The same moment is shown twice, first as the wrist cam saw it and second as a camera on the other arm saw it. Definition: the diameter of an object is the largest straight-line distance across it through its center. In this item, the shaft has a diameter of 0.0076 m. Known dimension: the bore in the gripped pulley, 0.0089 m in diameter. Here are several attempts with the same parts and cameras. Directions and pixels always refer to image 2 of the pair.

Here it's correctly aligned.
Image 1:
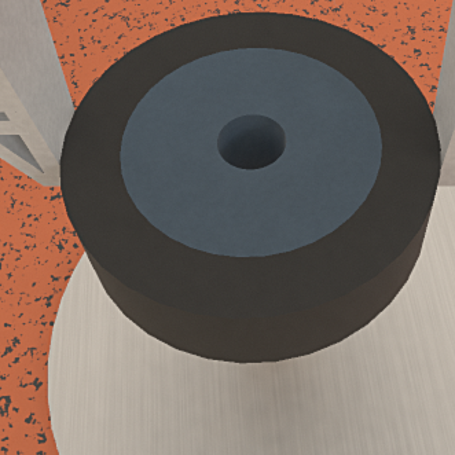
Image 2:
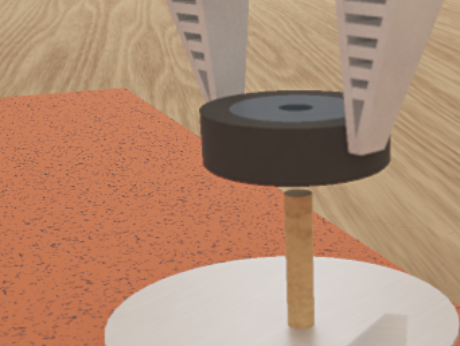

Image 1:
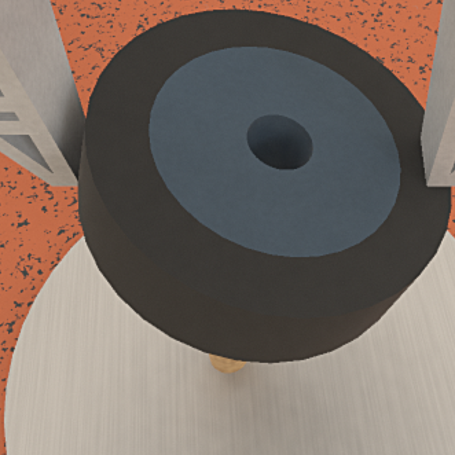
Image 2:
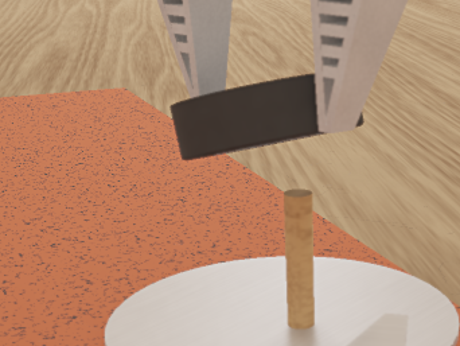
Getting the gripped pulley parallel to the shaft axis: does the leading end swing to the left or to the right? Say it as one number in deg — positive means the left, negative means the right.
10.3
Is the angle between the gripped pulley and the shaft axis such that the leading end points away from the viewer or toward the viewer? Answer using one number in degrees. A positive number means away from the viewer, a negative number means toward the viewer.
-14.1
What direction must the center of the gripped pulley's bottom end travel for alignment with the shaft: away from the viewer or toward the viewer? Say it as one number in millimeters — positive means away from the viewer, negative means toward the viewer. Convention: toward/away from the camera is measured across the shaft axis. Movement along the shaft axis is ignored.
-4.7
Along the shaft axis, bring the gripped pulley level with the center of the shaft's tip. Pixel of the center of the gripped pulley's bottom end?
[275, 188]

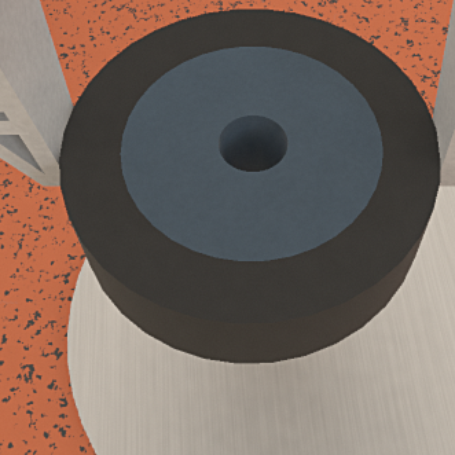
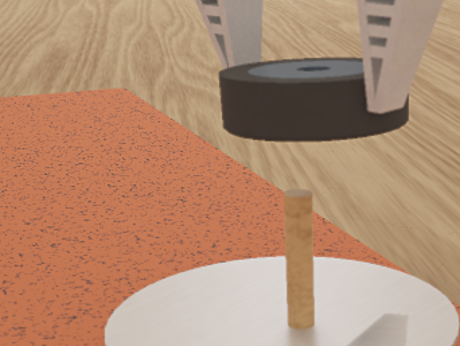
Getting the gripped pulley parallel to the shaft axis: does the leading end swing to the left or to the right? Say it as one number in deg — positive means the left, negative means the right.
1.9
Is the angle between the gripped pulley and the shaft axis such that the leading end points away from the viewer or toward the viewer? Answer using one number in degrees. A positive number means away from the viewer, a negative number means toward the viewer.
-2.0
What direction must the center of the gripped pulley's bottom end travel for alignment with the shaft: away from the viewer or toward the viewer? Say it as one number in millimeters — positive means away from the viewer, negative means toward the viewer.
-4.8
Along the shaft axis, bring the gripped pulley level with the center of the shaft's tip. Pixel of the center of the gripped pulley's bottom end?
[317, 187]

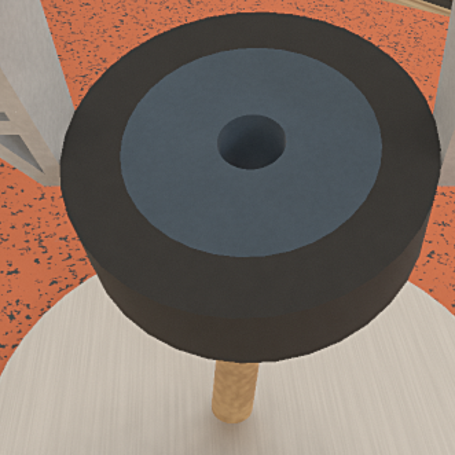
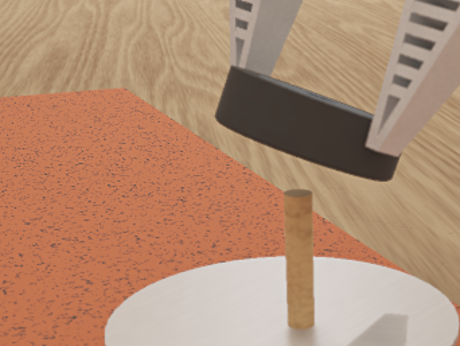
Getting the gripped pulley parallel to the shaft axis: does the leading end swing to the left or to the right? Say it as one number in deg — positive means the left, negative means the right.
-20.2
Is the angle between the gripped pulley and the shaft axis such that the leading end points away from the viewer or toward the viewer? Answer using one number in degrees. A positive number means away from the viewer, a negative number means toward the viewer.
-8.3
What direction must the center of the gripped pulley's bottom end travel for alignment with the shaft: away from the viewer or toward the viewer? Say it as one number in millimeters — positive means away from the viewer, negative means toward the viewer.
-1.4
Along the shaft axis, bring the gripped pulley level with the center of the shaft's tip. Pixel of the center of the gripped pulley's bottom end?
[304, 191]

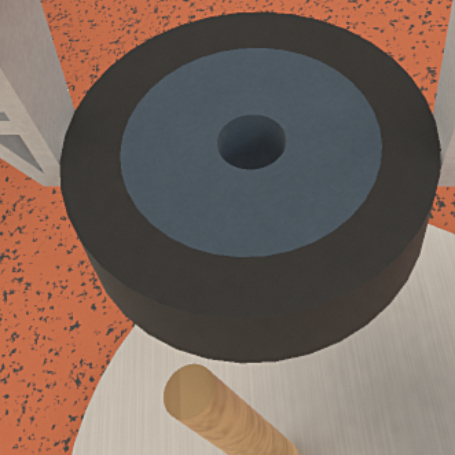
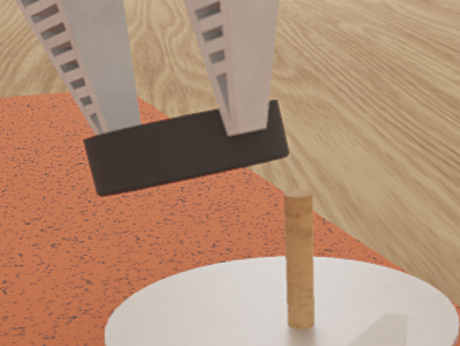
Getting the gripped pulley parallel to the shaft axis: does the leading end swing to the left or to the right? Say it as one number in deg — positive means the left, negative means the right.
10.5
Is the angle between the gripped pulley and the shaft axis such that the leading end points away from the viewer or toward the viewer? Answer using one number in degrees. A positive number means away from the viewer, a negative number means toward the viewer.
-13.7
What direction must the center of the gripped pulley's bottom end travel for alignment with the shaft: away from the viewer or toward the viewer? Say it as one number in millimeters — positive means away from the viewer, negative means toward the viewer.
6.4
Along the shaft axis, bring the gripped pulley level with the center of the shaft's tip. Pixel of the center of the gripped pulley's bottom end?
[197, 203]

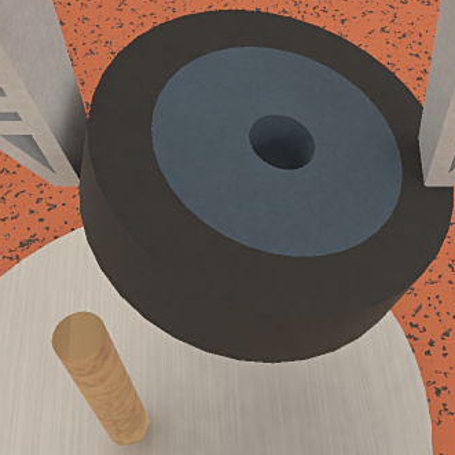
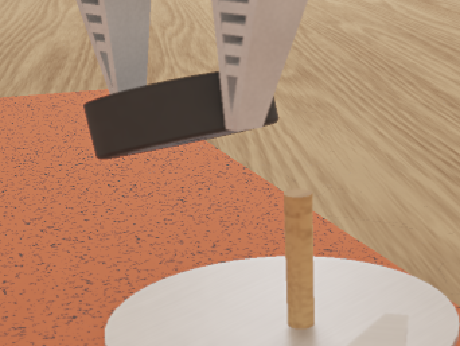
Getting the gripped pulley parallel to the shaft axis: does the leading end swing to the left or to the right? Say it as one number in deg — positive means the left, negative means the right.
10.5
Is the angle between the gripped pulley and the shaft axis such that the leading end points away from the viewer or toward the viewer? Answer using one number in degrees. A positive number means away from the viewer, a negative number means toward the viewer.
-14.4
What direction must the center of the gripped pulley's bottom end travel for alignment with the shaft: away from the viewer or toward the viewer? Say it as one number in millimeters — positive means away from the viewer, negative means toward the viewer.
-10.1
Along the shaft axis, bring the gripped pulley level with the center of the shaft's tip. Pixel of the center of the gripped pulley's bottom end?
[192, 185]
